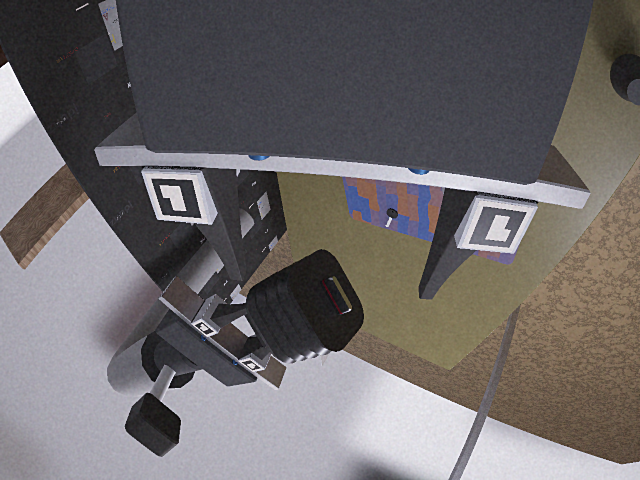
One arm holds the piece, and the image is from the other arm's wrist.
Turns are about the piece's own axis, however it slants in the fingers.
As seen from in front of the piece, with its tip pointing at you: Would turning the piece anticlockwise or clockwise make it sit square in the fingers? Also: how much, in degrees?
Anticlockwise, 24°
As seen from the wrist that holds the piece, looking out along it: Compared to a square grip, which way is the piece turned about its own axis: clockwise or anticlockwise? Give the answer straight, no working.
Anticlockwise
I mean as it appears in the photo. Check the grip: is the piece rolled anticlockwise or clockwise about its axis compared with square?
Clockwise
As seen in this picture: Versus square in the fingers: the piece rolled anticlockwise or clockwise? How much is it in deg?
Clockwise, 24°
